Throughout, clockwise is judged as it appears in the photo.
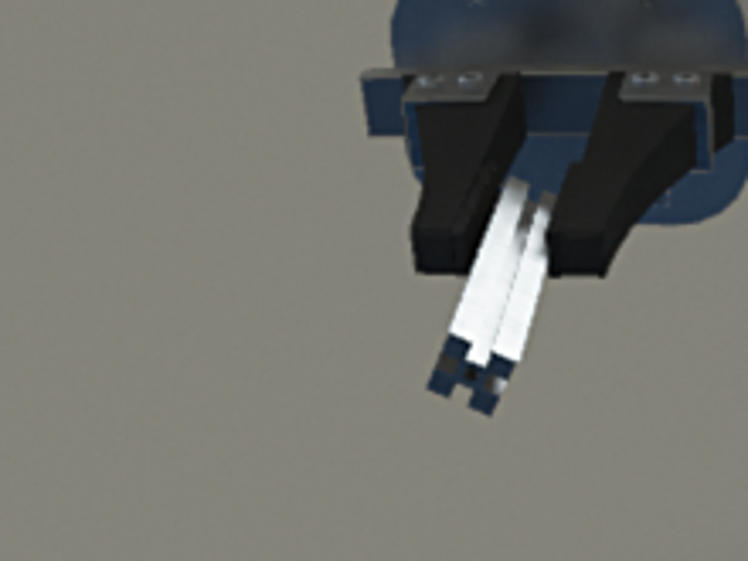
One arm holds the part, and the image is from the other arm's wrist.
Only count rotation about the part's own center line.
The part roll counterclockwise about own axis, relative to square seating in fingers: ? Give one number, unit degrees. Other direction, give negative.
-26
